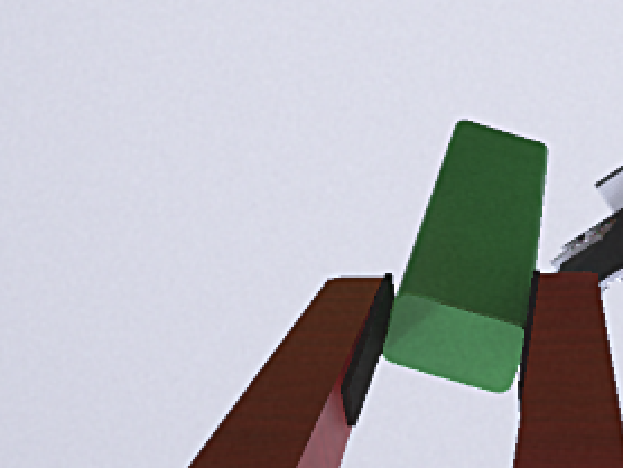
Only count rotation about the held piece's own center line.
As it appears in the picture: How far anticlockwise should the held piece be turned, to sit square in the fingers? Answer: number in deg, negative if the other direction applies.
+20
